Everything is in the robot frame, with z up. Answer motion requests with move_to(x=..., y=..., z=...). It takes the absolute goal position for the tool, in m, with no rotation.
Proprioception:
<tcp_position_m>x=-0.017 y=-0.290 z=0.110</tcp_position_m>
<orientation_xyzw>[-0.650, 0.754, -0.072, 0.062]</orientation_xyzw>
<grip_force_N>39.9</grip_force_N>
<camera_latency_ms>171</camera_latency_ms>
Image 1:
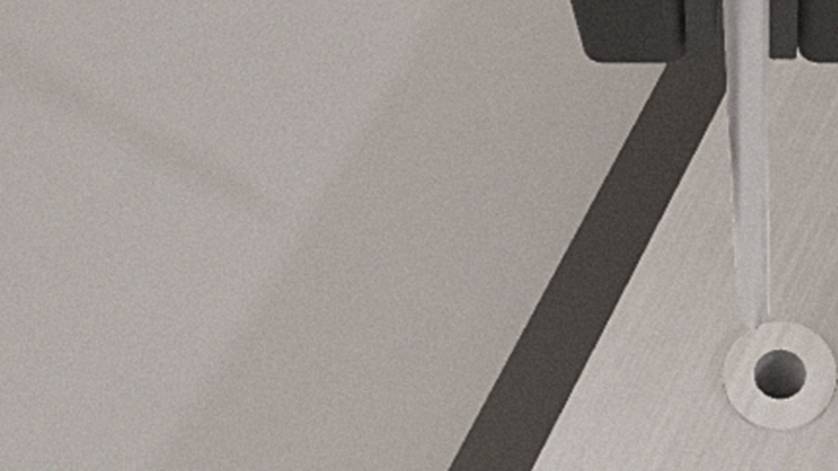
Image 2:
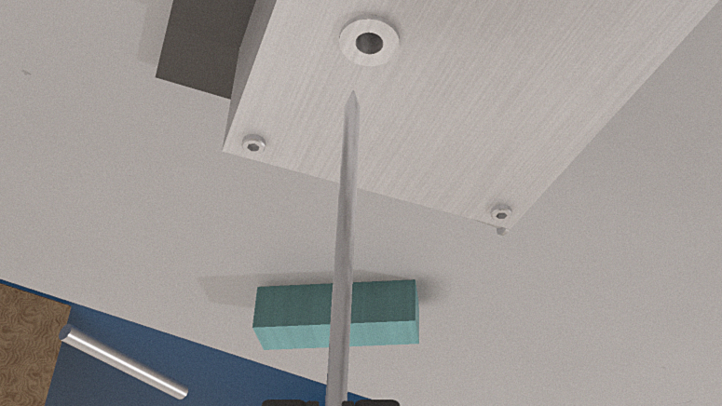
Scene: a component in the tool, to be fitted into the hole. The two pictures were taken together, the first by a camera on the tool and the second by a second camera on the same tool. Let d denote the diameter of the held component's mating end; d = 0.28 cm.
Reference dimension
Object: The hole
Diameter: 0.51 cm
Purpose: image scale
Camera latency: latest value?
171 ms

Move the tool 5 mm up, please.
move_to(x=-0.017, y=-0.290, z=0.115)

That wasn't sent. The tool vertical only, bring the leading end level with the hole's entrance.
move_to(x=-0.017, y=-0.290, z=0.098)
